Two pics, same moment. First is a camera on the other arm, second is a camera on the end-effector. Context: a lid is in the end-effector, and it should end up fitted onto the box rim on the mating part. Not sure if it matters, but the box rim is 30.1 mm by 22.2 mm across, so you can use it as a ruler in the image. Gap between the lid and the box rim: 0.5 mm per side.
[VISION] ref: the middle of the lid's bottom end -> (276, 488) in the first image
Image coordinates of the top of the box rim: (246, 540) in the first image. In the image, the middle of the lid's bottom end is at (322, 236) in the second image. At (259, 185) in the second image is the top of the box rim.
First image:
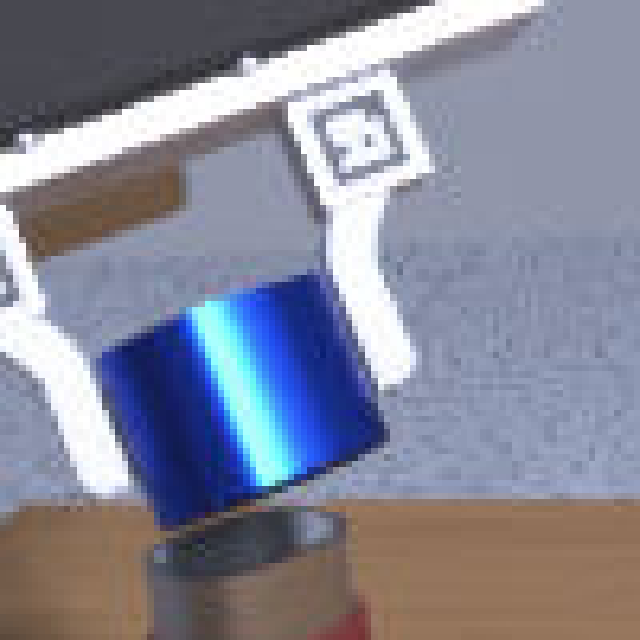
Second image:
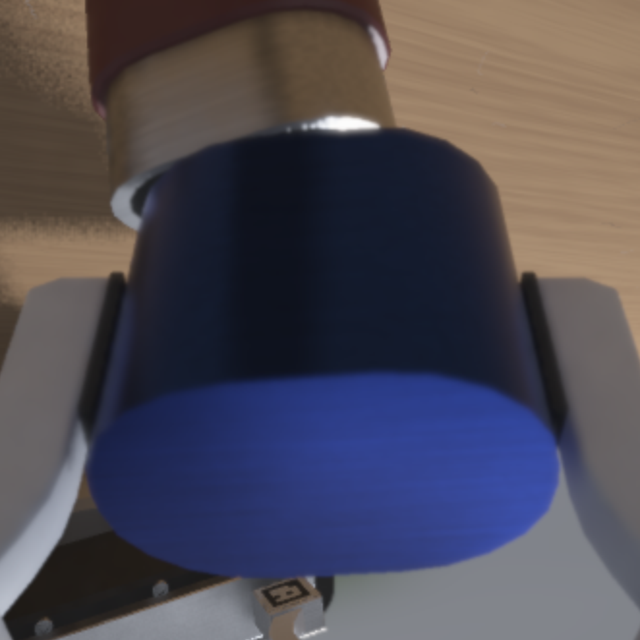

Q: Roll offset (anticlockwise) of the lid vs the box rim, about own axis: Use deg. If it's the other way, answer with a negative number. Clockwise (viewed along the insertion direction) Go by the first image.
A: -17

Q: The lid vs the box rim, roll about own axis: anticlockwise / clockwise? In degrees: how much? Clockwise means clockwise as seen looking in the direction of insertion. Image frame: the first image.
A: Clockwise, 17 deg

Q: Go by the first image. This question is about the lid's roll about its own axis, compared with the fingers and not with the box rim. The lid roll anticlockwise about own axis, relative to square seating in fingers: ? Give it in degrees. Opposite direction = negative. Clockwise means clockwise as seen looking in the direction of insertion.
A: 6

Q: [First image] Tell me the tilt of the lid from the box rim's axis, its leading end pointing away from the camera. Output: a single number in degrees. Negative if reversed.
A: -21

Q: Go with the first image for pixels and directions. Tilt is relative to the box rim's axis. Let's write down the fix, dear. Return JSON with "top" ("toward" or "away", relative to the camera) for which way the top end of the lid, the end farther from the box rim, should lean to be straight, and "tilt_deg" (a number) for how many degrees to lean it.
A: {"top": "toward", "tilt_deg": 21}

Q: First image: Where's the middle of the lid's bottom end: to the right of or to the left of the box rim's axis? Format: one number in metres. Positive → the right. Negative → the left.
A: 0.0052

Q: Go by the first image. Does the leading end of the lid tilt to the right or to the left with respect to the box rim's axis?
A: Right

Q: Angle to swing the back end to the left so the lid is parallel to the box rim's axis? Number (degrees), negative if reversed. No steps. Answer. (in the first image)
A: -15

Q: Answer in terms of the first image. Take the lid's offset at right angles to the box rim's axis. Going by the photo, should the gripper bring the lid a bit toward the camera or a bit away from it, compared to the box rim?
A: A bit toward the camera, 1.6 mm.

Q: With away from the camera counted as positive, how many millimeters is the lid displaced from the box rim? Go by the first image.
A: 1.6 mm
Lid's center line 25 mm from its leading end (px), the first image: (211, 327)
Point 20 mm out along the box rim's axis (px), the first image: (229, 405)
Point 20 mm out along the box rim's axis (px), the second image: (289, 384)
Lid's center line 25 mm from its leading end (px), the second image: (322, 473)
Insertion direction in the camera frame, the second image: [-0.18, -0.85, 0.50]
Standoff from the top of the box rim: 0.0066 m
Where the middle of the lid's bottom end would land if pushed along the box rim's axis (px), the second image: (311, 176)
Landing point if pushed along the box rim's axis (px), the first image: (282, 532)

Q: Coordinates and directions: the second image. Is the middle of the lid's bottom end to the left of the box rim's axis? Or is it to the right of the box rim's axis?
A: Right
